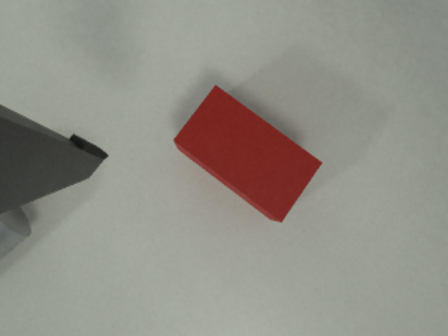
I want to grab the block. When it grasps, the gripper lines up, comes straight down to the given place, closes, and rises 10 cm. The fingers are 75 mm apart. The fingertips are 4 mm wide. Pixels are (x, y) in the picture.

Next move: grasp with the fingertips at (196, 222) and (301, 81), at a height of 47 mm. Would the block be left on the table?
Yes.
